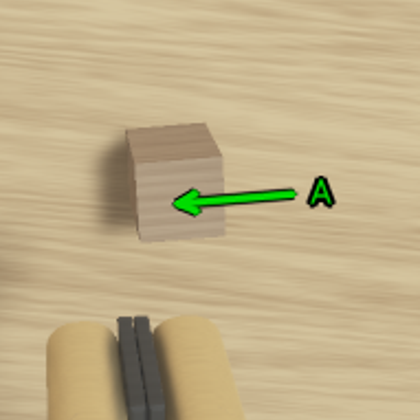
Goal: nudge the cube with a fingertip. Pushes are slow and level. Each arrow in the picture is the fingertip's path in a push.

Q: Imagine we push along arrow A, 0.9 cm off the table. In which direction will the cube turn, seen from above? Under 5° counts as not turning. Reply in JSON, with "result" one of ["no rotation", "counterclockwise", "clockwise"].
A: {"result": "clockwise"}
